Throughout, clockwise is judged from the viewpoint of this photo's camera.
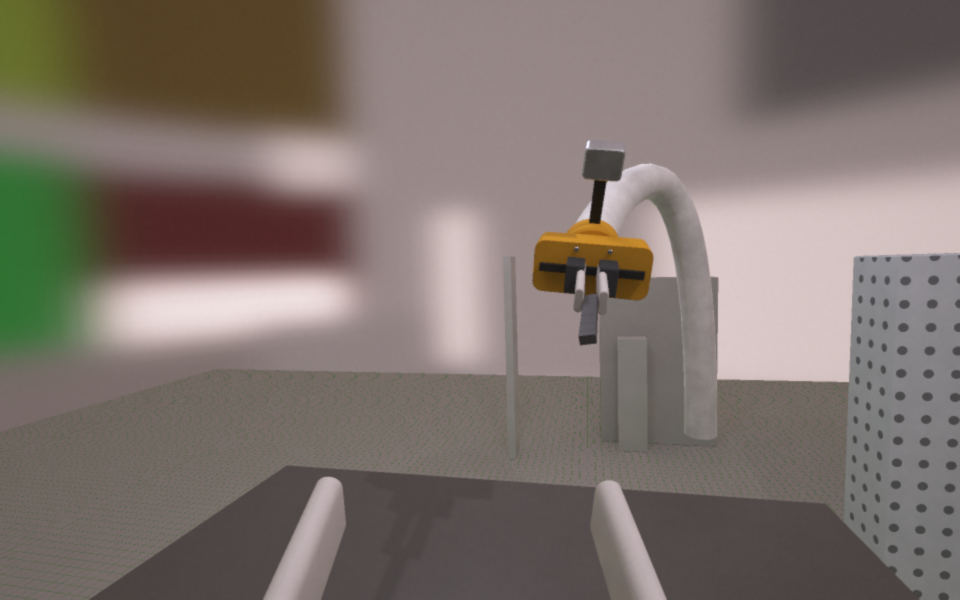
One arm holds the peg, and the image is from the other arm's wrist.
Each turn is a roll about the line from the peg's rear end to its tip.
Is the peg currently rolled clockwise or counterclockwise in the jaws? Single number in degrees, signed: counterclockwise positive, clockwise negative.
16
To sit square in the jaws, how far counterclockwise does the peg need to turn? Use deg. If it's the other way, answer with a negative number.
-16
